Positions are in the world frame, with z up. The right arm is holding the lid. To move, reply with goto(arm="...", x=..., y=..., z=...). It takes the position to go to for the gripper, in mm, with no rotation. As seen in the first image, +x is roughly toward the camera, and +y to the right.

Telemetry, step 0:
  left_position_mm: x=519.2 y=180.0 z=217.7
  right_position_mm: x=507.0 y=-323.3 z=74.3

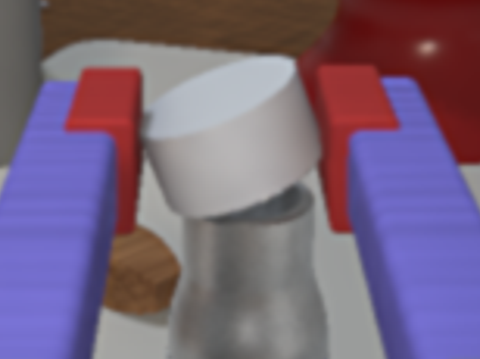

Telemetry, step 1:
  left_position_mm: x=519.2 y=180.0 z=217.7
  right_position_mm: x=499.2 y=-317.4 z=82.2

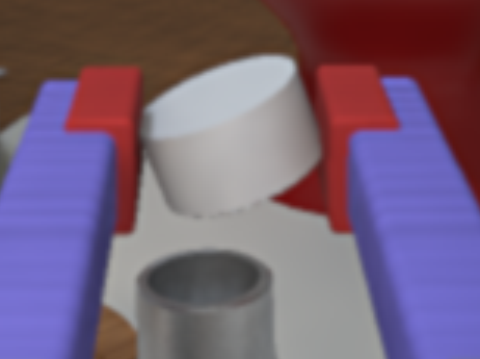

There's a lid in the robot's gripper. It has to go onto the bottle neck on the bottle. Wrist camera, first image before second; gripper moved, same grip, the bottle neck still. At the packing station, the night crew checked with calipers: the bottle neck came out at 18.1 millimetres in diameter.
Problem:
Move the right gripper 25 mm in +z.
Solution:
goto(arm="right", x=499.2, y=-317.4, z=107.2)
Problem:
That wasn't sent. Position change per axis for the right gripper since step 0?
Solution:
x=-7.8 y=5.9 z=7.9
